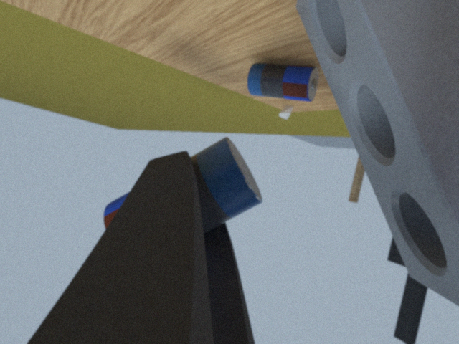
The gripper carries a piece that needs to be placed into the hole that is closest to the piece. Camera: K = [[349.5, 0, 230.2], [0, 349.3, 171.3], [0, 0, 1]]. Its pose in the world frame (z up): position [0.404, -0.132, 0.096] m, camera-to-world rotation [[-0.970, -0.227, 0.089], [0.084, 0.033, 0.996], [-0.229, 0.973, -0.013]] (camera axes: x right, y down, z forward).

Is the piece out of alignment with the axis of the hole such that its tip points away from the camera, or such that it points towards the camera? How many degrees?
towards, 6°
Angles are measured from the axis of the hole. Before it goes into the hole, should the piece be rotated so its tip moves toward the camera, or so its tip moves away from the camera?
It should be rotated so its tip moves away from the camera.
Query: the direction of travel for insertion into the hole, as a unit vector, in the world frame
[-0.82, 0.01, -0.57]
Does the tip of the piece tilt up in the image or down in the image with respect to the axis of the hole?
up
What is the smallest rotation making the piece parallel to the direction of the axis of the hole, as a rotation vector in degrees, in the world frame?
[3, 6, -5]
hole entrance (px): x=370, y=124
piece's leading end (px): x=245, y=168
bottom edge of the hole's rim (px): x=385, y=160
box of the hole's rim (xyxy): [351, 87, 391, 160]
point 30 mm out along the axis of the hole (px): x=287, y=157
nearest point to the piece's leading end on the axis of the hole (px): x=247, y=173
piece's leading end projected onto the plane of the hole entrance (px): x=368, y=119
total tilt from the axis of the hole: 9°
